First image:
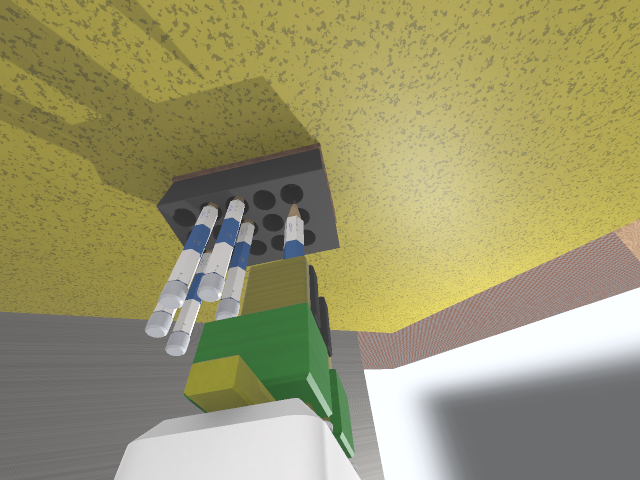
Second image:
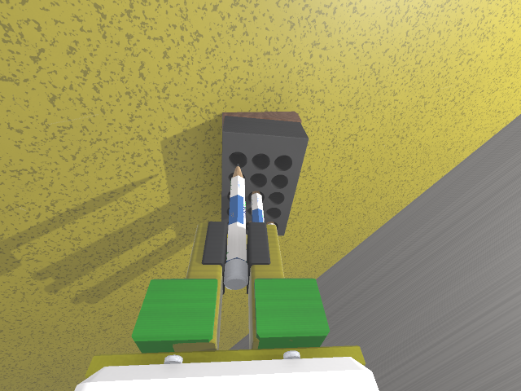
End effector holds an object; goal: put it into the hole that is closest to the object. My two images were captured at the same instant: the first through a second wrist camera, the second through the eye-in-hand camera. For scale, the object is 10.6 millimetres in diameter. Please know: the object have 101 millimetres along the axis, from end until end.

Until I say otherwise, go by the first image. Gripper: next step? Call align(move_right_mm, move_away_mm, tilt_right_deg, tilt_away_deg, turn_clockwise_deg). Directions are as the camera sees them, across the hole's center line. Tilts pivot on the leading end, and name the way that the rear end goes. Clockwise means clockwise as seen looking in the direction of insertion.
align(-1.9, 0.4, 0, 0, 0)
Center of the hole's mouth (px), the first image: (291, 194)
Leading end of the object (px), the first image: (294, 201)
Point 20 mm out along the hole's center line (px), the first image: (291, 210)
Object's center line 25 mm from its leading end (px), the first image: (294, 224)
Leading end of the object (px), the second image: (238, 164)
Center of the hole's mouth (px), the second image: (237, 160)
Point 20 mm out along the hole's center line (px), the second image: (237, 173)
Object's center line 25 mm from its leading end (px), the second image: (237, 182)
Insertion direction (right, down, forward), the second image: [-0.06, -0.62, 0.78]
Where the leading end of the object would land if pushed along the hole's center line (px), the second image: (238, 158)
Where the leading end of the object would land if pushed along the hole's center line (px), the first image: (294, 193)
